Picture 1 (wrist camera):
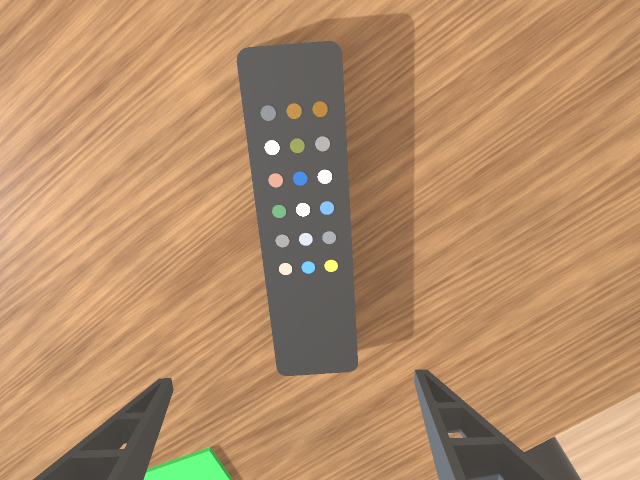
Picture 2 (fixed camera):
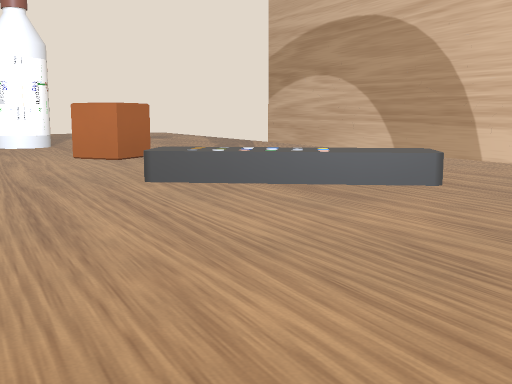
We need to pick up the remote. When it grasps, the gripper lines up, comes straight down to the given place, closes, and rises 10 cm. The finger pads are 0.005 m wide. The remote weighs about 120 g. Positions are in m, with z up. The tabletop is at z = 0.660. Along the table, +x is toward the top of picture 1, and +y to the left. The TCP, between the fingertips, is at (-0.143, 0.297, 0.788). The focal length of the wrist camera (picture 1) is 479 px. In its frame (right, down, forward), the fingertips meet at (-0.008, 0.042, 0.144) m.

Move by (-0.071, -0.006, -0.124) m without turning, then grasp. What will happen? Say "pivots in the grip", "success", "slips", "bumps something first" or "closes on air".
success

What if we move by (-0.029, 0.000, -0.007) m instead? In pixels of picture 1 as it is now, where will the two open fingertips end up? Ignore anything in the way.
(188, 438) and (403, 431)

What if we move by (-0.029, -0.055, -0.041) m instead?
(343, 374) and (524, 368)
